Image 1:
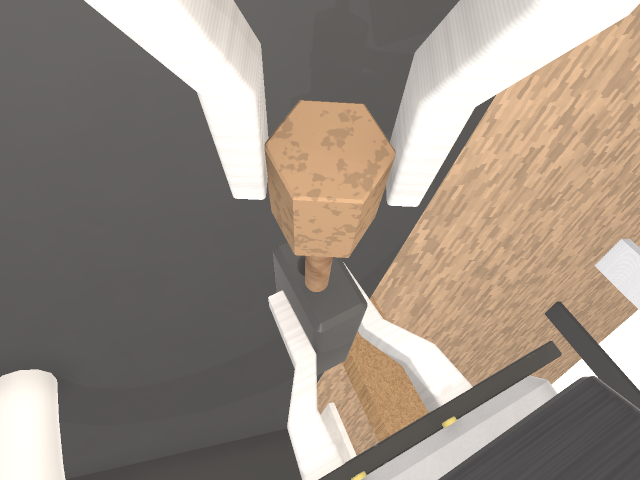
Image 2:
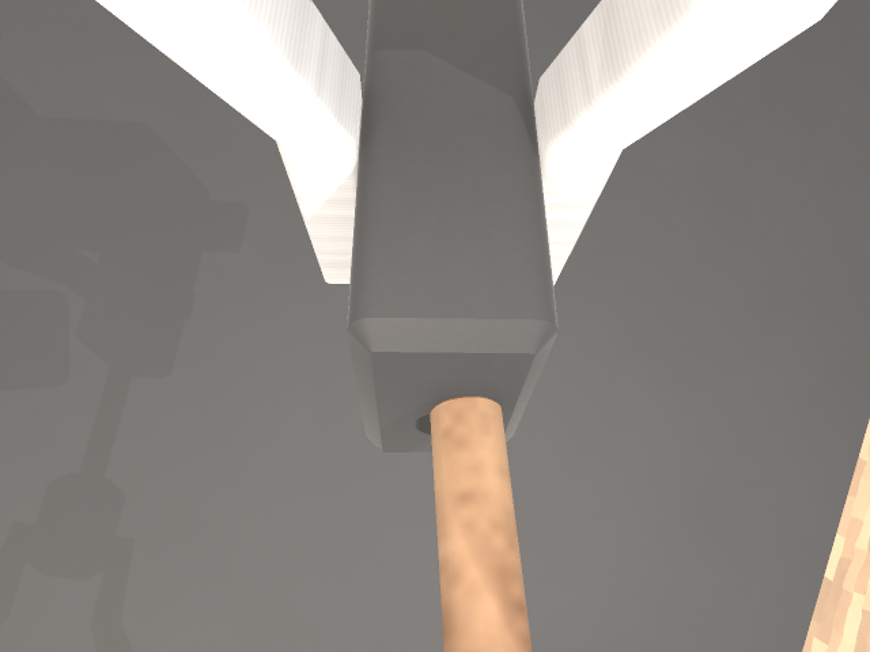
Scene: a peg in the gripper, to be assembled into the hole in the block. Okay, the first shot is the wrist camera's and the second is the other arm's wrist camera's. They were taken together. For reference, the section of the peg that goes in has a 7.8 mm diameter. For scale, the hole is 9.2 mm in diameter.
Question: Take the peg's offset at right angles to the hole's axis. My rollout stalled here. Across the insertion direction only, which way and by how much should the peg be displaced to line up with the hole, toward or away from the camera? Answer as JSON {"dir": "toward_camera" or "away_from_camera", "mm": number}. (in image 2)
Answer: {"dir": "away_from_camera", "mm": 6}

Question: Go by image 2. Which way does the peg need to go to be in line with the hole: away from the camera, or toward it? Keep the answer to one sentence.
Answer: It needs to go away from the camera.

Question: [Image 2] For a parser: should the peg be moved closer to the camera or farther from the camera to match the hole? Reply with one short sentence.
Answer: It should be moved farther from the camera.

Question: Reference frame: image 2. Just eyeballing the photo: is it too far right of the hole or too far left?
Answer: It's too far right.

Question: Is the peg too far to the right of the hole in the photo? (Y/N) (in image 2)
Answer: Y

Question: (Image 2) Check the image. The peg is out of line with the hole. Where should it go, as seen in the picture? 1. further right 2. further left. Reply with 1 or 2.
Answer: 2

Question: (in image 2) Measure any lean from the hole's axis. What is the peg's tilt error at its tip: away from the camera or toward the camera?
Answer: The tip is off by 4° away from the camera.

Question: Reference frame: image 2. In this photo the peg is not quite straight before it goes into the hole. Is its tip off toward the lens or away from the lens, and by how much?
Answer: Away from the lens, 4°

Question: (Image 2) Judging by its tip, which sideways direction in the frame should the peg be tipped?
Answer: Right

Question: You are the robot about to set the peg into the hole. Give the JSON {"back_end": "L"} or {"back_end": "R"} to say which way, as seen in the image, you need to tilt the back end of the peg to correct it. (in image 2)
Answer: {"back_end": "L"}
